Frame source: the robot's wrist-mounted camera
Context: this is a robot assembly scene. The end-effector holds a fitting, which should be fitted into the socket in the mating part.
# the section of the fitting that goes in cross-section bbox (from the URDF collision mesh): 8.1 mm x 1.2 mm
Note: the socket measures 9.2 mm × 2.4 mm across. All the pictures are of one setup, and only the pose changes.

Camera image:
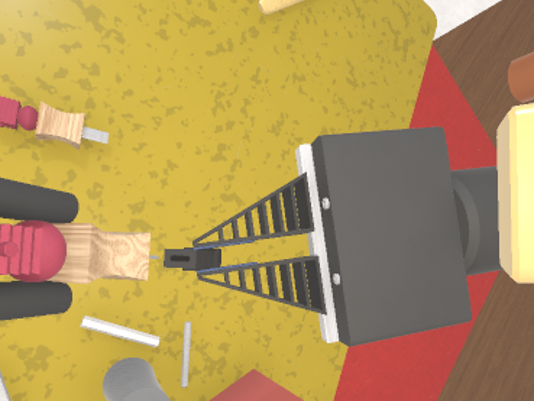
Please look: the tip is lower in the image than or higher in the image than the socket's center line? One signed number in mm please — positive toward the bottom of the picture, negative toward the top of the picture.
0.0
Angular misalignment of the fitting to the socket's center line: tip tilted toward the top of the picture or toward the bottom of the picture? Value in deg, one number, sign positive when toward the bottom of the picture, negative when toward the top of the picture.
0
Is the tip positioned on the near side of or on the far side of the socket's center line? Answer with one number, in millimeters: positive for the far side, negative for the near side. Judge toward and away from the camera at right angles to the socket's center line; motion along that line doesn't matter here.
0.0
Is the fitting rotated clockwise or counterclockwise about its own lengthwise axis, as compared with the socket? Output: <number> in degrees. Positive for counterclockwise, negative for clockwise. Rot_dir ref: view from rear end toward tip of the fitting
0
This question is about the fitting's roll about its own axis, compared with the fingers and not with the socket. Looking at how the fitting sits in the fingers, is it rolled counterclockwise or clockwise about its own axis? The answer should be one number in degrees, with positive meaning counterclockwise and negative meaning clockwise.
0
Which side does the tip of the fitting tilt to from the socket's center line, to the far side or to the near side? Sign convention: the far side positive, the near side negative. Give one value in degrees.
0
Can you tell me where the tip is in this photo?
(149, 257)
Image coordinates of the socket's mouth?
(179, 258)
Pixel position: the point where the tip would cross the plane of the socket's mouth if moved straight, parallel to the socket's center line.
(179, 258)

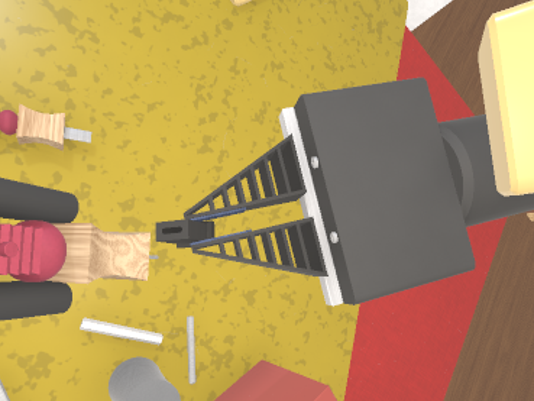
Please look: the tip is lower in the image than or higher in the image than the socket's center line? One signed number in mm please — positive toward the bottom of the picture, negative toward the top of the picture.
11.1
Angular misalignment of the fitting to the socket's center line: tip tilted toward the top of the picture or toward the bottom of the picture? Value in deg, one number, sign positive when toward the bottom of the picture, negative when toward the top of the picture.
0
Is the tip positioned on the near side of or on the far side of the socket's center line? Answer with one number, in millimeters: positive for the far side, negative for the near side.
-2.4
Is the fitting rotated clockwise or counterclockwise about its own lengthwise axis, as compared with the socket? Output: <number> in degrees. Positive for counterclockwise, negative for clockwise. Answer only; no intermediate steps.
-6
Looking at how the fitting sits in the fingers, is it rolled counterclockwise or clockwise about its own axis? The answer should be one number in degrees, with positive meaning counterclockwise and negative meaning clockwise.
0
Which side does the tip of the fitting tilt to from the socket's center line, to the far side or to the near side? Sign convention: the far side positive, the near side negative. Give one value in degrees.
0
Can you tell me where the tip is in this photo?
(149, 257)
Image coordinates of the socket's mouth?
(171, 230)
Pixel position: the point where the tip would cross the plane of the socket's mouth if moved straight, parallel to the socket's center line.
(173, 258)

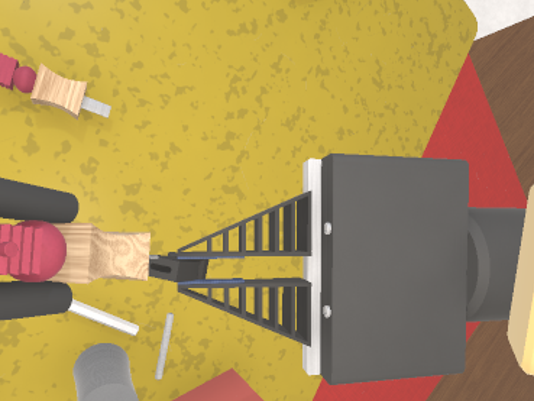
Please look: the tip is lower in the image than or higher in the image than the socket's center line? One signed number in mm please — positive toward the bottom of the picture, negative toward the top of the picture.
-4.2
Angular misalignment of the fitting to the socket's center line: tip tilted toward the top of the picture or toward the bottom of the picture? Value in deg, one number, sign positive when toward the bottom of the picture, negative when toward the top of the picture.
1
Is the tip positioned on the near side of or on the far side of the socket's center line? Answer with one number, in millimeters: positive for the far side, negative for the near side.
-0.6
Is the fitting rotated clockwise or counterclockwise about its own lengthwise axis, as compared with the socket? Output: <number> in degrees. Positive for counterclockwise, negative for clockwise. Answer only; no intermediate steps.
9
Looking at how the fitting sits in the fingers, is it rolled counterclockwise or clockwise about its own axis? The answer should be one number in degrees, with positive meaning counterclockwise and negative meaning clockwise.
0
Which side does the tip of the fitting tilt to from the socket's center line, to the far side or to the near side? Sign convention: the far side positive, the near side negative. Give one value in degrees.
0
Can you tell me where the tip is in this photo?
(149, 257)
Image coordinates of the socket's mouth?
(160, 268)
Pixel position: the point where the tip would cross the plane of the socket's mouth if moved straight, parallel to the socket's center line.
(161, 257)

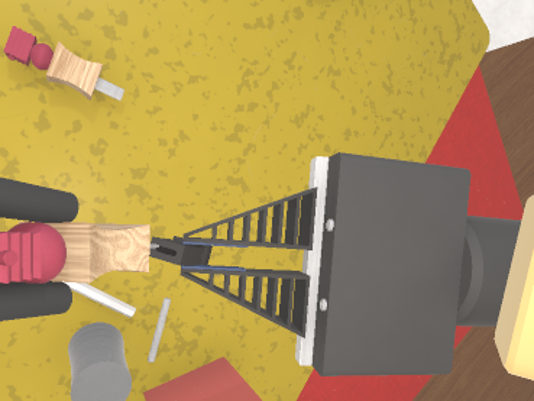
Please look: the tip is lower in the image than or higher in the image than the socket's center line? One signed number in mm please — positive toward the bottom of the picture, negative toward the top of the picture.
-1.4
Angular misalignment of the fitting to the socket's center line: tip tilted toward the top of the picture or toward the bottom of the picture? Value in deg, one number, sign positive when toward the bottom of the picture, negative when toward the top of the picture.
-5
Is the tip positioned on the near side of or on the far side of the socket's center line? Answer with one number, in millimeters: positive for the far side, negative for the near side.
-0.7
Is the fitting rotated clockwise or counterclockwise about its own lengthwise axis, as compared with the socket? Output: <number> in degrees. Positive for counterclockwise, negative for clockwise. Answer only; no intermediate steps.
13
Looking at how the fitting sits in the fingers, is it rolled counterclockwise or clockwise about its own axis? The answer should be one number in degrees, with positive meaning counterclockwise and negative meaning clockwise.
0
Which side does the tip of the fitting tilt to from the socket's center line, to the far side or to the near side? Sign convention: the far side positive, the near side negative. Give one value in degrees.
-1
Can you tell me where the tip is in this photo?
(149, 245)
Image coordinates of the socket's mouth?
(165, 250)
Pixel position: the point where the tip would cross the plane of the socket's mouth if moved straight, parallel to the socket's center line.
(167, 247)

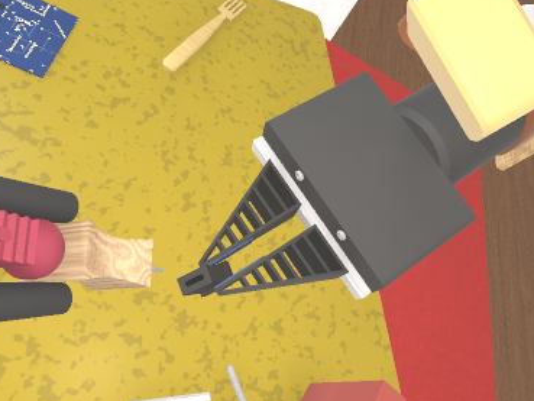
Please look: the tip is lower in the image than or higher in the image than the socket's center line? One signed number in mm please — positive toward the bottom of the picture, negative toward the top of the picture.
-4.4
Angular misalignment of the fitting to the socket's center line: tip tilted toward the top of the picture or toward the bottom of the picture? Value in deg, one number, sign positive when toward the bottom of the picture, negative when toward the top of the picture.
7
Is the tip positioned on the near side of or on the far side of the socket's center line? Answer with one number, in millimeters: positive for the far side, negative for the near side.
1.6
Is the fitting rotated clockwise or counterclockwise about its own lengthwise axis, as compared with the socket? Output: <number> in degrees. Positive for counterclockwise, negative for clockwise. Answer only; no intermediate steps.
-21
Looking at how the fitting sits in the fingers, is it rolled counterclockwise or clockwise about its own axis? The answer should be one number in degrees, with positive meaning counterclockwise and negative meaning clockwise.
6
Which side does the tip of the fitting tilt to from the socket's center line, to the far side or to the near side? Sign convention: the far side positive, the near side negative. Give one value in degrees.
-3
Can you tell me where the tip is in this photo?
(154, 270)
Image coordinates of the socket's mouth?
(194, 280)
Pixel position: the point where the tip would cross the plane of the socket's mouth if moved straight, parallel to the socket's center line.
(190, 270)

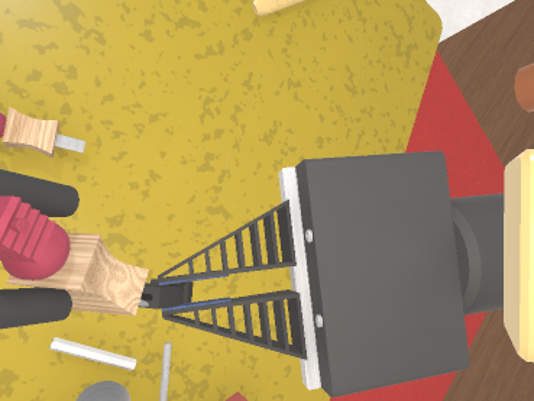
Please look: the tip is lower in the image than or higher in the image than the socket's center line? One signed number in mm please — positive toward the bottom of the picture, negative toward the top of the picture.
2.5
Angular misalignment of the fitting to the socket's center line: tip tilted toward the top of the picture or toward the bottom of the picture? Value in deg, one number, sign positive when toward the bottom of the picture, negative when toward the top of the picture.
21
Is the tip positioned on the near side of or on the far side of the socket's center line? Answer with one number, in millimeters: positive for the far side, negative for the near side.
-2.7
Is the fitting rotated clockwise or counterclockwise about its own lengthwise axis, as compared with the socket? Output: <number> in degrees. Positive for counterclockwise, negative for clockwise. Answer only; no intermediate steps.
1
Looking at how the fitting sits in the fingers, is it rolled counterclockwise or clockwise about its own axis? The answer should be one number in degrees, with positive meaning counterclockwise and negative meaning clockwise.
-1
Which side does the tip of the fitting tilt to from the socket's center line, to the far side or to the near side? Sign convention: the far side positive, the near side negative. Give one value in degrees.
6
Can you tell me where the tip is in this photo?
(138, 304)
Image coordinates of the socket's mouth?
(141, 296)
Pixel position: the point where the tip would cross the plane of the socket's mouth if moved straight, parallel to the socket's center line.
(148, 302)

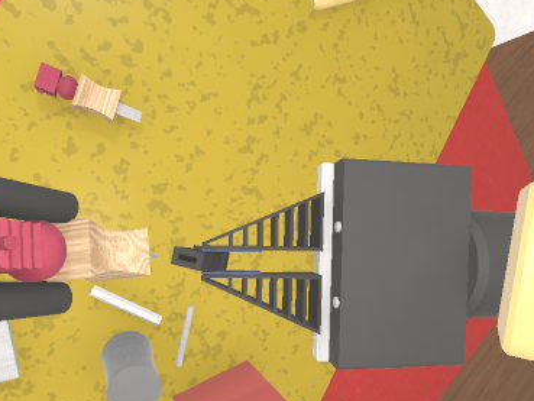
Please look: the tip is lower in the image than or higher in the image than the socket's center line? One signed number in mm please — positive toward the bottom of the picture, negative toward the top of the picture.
0.0
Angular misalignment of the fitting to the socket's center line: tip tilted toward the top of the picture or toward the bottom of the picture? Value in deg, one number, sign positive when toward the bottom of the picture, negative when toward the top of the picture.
0
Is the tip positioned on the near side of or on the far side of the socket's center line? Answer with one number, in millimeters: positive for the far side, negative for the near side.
-0.2
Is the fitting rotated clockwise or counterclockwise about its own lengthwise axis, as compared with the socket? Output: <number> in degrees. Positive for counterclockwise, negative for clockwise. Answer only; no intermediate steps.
18
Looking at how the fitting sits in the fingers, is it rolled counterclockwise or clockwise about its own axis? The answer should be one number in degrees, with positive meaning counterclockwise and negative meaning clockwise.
8
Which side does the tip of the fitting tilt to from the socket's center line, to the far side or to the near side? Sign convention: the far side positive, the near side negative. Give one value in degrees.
2
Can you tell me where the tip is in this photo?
(149, 256)
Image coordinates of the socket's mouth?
(187, 258)
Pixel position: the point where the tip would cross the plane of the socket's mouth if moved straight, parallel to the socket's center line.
(187, 258)

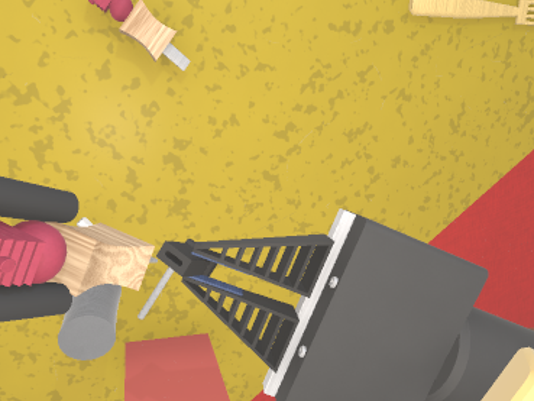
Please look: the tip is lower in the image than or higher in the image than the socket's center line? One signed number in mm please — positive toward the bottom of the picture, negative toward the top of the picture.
-0.2
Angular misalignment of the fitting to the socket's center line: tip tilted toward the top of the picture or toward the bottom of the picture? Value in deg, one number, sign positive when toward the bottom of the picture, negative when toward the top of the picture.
1
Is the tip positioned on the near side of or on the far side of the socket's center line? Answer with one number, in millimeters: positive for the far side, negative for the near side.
-1.4
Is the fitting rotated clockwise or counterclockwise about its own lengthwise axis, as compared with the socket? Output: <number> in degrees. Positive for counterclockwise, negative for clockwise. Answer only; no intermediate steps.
13
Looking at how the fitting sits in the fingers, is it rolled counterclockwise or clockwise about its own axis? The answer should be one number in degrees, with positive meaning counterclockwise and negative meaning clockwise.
-19
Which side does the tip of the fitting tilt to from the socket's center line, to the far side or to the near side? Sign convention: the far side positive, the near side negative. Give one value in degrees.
1
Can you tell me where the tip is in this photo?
(149, 257)
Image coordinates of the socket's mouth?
(173, 258)
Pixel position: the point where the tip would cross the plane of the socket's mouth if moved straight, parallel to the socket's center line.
(176, 258)
